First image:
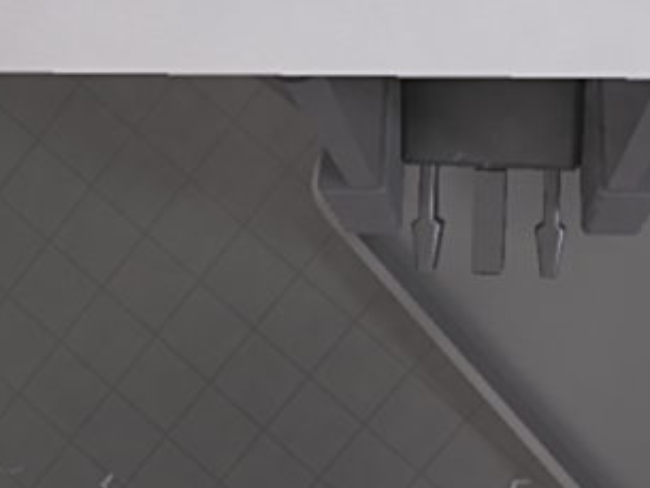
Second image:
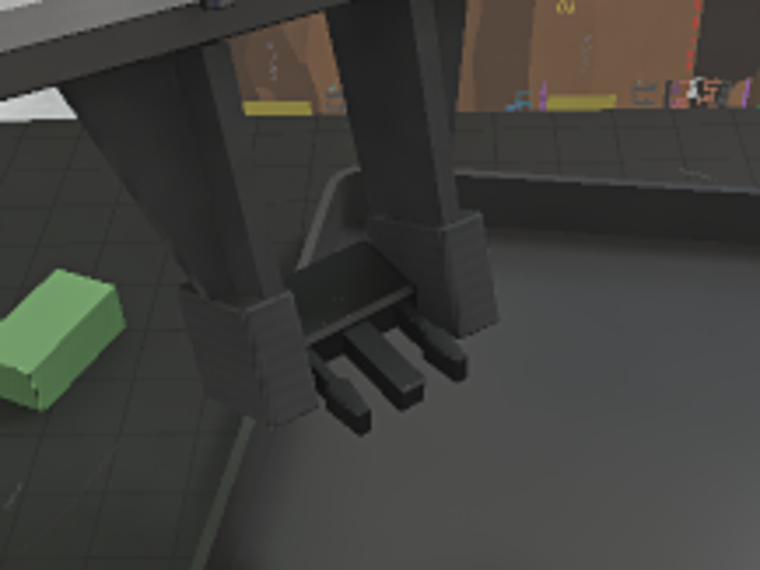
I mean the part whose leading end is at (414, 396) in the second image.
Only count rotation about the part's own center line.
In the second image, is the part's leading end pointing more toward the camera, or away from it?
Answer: Toward

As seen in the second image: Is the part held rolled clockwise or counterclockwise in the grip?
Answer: Counterclockwise

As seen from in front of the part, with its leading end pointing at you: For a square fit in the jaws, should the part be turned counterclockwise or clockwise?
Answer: Clockwise

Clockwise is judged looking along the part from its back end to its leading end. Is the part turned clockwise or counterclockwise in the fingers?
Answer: Clockwise

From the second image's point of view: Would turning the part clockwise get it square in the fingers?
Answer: Yes
